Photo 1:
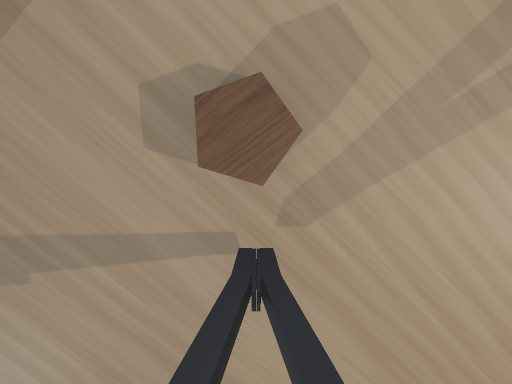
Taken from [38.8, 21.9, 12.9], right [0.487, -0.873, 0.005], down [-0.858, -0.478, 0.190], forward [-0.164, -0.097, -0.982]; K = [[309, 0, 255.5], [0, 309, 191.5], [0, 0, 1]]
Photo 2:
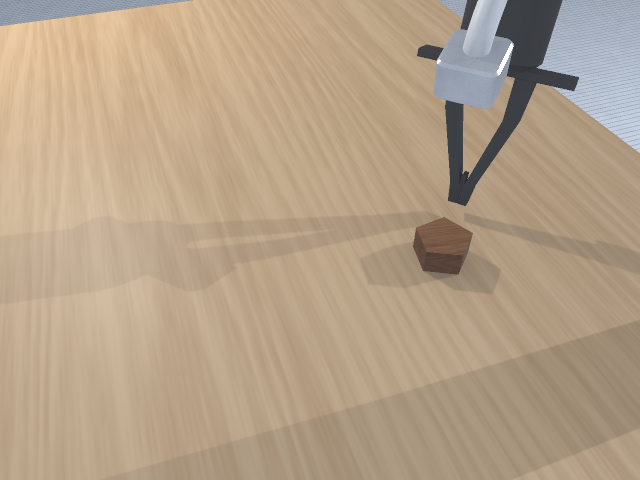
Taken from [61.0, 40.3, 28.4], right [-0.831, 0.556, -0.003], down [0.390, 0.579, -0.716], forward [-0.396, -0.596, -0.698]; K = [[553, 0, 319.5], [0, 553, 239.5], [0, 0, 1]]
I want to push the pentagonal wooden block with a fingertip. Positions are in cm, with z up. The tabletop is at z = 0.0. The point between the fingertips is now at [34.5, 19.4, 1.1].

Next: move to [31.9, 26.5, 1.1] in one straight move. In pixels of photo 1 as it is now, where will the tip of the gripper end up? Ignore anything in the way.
[68, 231]

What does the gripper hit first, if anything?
Nothing
